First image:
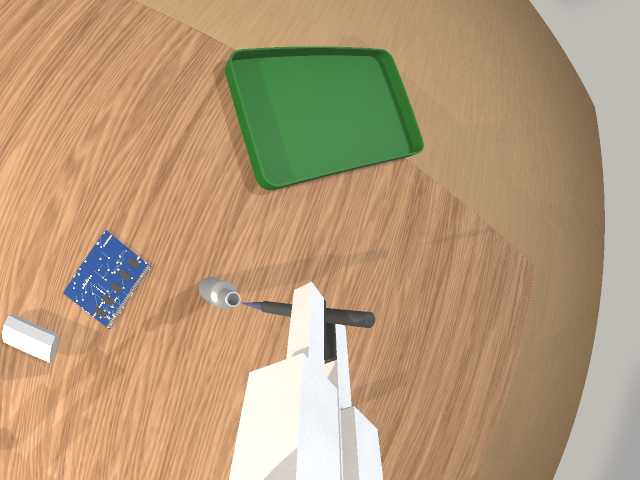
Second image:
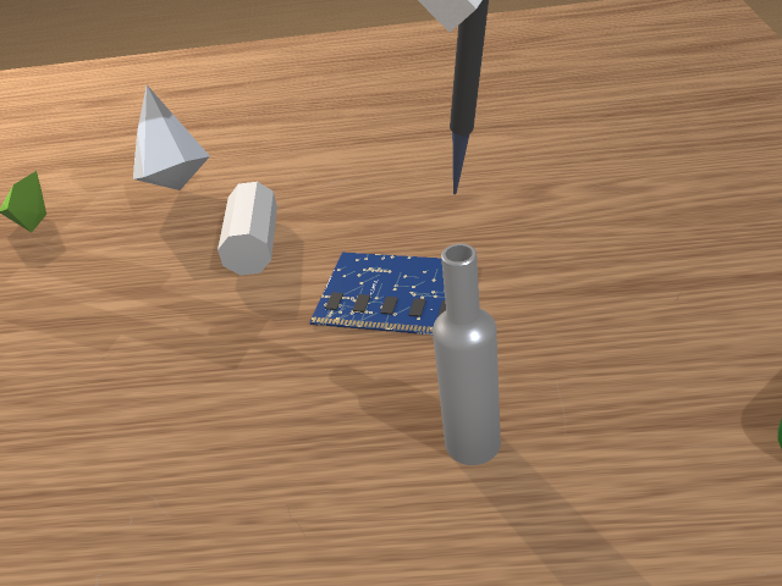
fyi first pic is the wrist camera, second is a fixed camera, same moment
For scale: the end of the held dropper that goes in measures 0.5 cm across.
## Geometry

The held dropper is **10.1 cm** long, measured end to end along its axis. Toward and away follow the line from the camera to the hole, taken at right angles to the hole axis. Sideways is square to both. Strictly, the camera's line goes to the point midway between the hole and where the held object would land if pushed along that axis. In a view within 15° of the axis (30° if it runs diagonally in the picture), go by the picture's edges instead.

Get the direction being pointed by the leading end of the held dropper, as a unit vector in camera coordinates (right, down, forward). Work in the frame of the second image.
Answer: [-0.01, 0.60, 0.80]
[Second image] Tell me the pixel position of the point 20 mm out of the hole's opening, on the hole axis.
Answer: (455, 201)
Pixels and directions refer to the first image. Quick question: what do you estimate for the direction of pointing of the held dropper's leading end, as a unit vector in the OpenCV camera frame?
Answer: [-0.69, 0.07, 0.72]
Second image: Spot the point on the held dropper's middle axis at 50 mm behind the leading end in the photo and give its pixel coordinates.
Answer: (469, 52)
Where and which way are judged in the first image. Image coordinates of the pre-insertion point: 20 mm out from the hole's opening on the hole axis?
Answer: (241, 302)
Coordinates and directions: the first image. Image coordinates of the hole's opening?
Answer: (233, 299)
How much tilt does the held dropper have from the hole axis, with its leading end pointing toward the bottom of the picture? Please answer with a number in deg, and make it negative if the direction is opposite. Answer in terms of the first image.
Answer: 7.4
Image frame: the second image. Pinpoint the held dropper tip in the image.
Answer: (454, 193)
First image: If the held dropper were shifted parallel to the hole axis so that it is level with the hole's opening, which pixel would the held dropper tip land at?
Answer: (233, 299)
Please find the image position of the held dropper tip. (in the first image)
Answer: (242, 303)
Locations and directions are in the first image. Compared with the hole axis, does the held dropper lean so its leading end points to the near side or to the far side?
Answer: Near side
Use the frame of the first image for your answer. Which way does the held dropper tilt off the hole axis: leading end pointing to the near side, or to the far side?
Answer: Near side
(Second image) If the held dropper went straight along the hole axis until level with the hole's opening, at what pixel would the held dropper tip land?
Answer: (459, 253)
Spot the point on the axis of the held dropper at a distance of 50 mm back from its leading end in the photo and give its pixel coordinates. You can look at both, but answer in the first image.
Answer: (291, 310)
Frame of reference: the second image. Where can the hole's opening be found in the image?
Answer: (458, 253)
